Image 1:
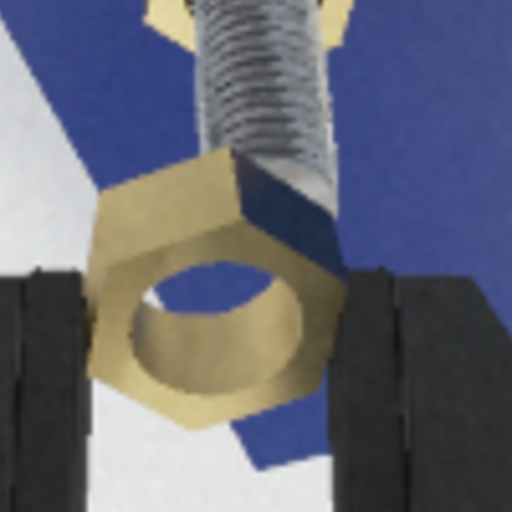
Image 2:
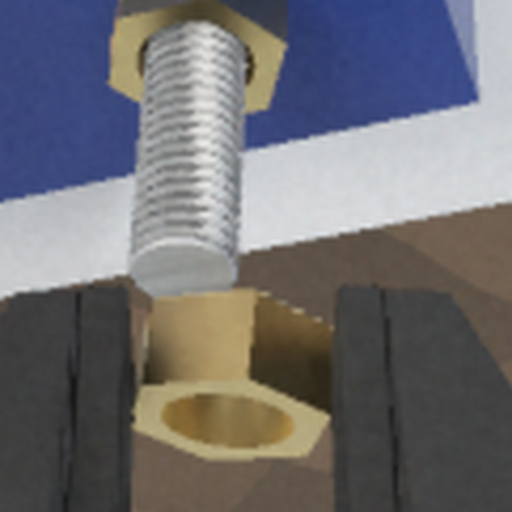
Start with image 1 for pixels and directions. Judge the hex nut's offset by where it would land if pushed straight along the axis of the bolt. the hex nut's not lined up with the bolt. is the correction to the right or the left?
to the right
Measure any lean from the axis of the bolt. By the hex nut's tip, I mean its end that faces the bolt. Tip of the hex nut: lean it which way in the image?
Right
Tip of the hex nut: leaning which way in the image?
Left
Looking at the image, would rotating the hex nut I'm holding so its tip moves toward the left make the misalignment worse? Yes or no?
Yes
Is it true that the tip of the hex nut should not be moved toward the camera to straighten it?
No
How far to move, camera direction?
0.9 mm away from the camera.
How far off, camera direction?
0.9 mm too close to the camera.
